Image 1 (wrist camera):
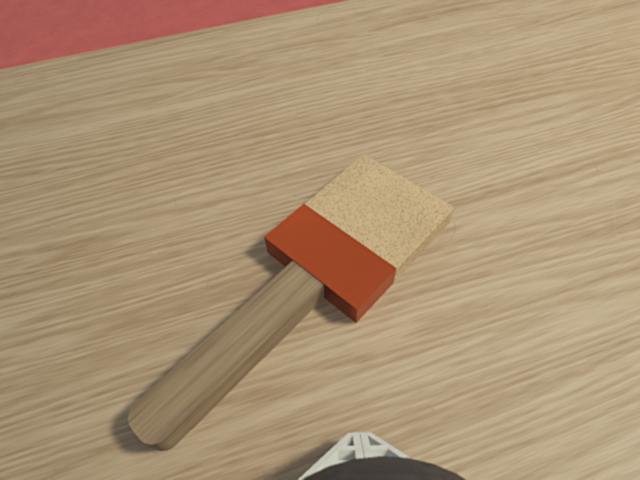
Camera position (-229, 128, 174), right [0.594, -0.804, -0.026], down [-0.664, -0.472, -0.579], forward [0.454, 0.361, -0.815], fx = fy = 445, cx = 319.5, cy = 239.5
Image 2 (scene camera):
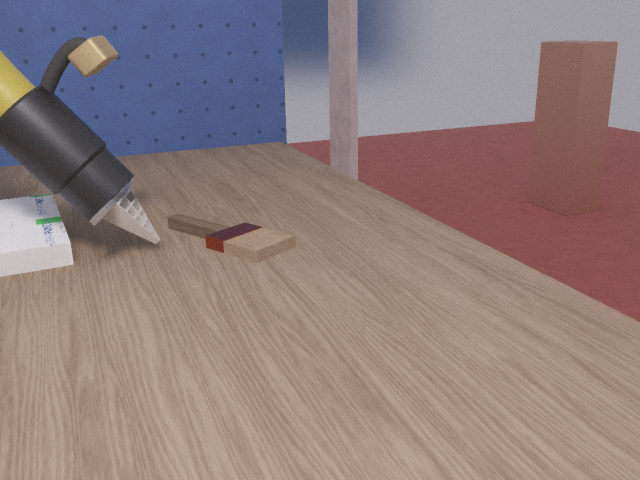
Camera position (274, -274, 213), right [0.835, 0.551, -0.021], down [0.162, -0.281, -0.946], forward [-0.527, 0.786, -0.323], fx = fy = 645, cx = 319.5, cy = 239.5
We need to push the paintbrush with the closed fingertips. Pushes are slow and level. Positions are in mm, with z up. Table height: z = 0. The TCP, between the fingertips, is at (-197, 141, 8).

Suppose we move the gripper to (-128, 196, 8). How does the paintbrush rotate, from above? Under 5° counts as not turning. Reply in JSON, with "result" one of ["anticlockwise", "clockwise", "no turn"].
{"result": "anticlockwise"}
